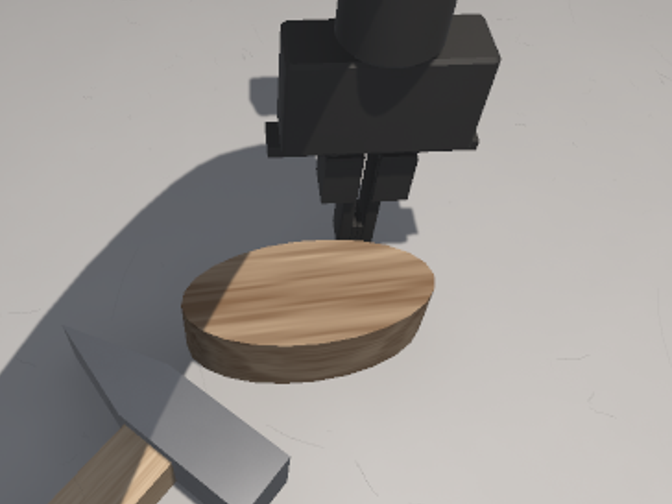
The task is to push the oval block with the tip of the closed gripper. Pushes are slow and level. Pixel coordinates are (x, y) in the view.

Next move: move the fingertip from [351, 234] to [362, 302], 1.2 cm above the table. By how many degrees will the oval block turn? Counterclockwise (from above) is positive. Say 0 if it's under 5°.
-23
